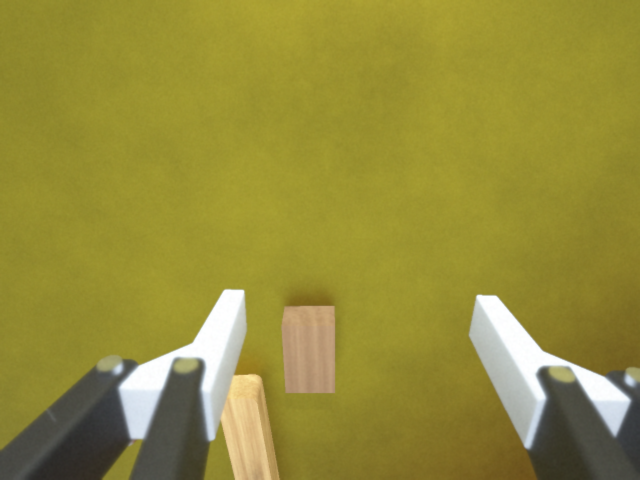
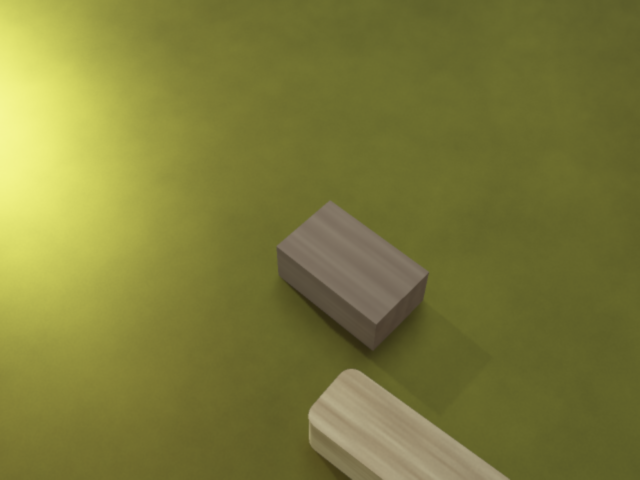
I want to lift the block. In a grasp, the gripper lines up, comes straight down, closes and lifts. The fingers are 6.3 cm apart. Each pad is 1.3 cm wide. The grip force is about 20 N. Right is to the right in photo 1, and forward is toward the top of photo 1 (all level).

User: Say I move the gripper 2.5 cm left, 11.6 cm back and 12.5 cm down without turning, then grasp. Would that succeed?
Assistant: Yes

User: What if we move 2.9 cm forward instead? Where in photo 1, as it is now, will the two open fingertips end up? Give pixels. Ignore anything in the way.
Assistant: [236, 213] and [490, 219]

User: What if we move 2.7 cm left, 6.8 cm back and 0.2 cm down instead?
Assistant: [182, 470] and [362, 474]

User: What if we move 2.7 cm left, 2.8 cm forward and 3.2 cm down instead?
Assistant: [171, 180] and [368, 184]

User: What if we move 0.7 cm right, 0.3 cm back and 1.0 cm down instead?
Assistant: [274, 300] and [482, 305]
